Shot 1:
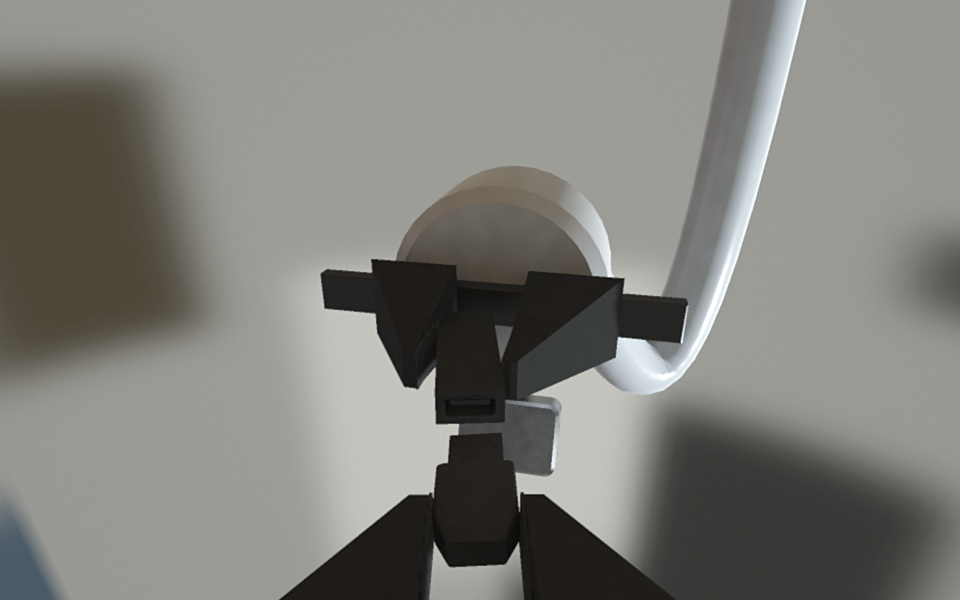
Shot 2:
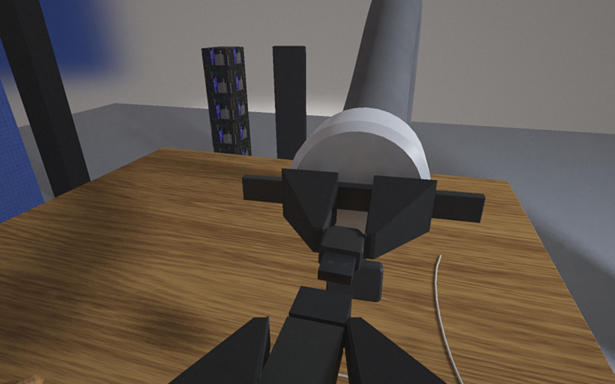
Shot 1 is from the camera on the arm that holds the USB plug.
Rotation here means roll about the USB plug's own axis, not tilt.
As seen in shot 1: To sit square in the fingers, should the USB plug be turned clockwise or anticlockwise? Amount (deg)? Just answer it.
Clockwise, 3 degrees
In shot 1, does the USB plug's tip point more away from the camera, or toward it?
Away
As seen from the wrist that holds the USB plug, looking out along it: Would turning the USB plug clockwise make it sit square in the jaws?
Yes
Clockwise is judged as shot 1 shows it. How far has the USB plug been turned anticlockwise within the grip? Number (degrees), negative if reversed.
3
